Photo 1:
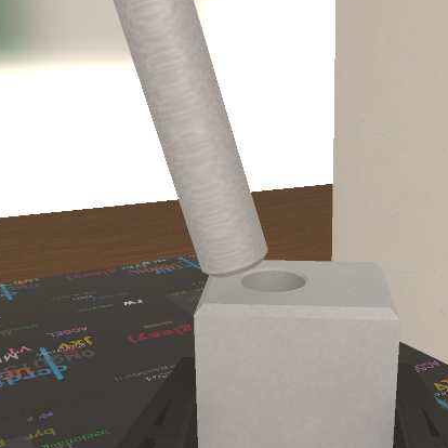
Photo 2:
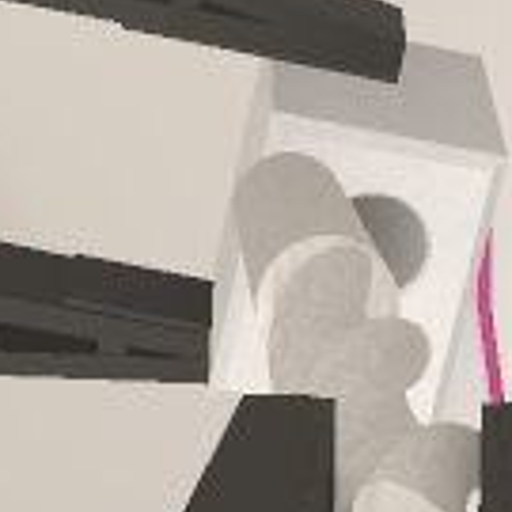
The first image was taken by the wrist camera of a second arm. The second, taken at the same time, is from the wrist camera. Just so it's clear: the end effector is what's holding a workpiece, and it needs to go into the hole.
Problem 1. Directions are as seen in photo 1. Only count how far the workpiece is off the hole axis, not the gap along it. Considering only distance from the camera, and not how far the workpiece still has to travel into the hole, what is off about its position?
It is too close to the camera
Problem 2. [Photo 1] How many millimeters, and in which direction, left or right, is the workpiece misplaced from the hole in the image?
6 mm, left
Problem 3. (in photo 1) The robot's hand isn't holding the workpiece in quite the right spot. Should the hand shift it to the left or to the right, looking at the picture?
It should shift it to the right.
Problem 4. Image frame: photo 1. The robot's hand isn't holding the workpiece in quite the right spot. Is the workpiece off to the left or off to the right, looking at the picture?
It's off to the left.
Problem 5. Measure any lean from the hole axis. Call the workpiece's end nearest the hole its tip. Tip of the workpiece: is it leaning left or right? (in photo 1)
Right.
